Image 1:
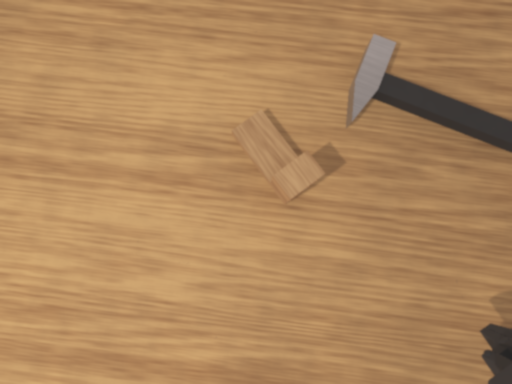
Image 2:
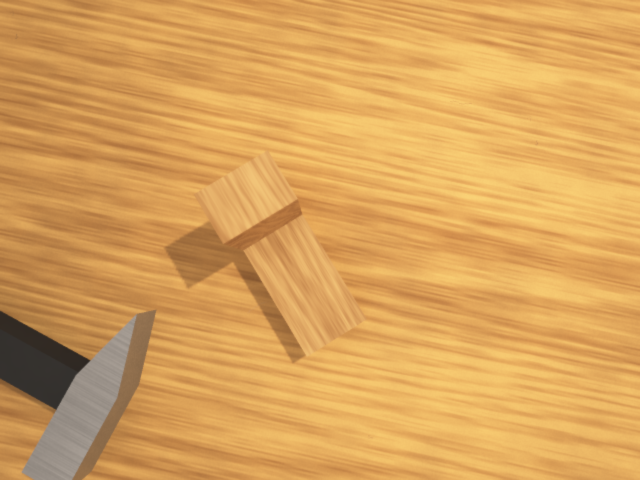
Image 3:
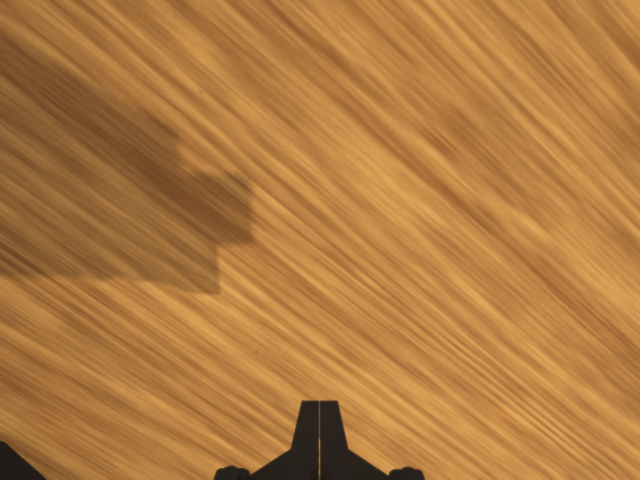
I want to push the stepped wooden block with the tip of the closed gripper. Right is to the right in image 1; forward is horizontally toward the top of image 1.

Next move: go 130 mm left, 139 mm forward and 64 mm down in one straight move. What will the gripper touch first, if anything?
The stepped wooden block
